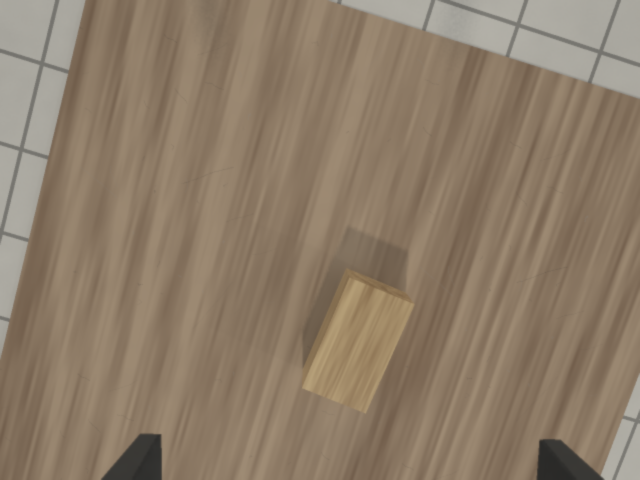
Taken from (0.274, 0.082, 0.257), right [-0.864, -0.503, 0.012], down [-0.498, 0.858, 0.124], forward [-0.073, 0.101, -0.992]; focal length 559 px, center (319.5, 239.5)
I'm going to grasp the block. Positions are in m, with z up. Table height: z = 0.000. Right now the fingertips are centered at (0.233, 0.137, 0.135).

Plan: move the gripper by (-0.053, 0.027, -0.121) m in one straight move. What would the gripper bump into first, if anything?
Nothing

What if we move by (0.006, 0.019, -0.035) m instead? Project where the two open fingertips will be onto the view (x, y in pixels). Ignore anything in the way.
(145, 445) and (439, 449)
